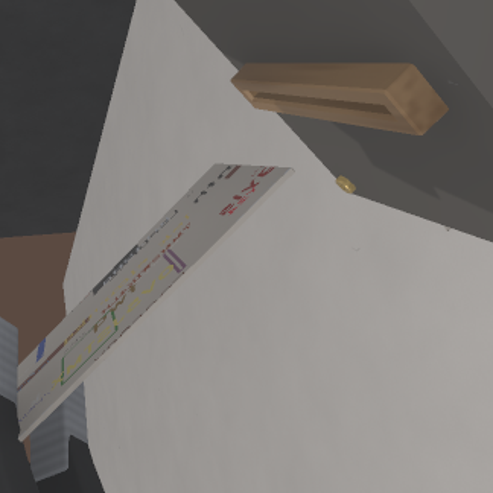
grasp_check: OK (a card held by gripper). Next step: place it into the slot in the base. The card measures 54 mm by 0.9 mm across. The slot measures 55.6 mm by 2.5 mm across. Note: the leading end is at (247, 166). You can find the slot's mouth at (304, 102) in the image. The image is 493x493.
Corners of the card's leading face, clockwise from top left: (216, 162), (288, 166), (293, 170), (219, 165)
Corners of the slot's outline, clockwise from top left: (245, 92), (384, 107), (393, 118), (251, 99)
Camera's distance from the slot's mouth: 14.6 cm
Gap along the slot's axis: 16.9 mm
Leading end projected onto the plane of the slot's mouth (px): (316, 96)
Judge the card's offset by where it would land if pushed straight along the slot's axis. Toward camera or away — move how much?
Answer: 8.2 mm away from the camera.
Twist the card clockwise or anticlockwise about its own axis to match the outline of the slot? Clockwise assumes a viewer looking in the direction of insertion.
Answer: Clockwise
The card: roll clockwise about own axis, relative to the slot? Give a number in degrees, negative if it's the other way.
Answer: -11
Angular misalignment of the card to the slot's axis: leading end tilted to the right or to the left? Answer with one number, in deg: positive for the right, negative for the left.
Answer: 0
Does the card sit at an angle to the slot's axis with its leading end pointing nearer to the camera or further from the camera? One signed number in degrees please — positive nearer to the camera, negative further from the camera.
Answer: 0
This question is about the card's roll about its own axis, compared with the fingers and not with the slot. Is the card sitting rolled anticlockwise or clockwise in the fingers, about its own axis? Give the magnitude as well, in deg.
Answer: Anticlockwise, 30 deg
